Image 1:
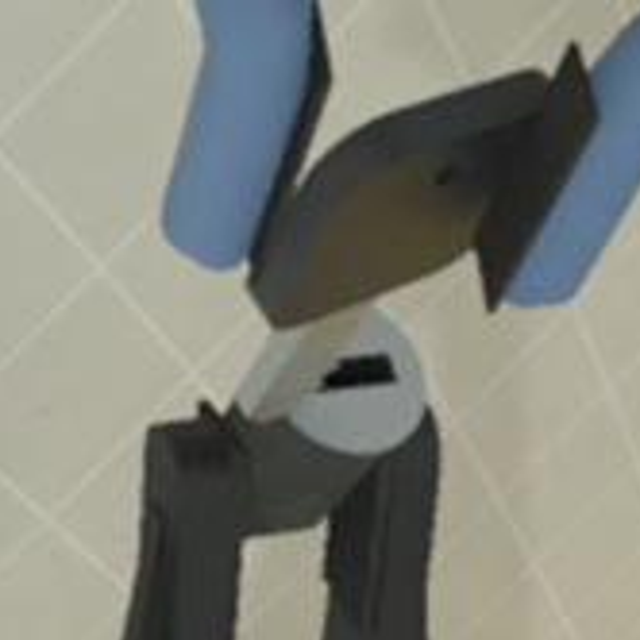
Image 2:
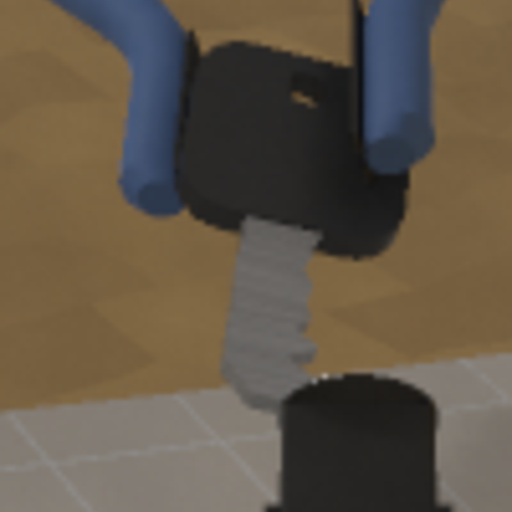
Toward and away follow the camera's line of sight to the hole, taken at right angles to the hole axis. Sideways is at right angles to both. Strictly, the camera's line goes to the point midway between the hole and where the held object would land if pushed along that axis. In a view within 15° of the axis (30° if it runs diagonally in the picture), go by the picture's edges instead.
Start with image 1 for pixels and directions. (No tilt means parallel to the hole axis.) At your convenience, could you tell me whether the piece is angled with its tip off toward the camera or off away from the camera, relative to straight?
Toward
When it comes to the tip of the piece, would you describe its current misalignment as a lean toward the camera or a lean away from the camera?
Toward
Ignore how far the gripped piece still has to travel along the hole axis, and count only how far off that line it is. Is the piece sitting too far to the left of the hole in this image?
Yes
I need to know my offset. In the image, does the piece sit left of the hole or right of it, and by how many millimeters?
Left of it, 3.6 mm
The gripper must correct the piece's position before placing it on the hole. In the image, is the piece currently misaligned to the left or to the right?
To the left
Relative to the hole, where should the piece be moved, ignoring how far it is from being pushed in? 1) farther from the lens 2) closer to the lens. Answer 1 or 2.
1
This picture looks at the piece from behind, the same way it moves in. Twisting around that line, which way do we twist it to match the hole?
Clockwise.
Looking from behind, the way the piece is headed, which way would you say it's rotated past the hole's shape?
Counterclockwise.
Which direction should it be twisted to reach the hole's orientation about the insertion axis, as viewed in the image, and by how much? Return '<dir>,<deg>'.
clockwise,15
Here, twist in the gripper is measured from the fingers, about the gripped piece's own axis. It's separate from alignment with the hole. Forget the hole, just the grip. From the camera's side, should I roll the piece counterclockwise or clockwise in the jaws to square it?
clockwise
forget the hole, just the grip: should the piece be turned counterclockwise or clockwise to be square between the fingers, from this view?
clockwise
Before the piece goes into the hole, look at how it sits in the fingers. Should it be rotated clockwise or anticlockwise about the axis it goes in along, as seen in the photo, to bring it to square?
It should be rotated clockwise.
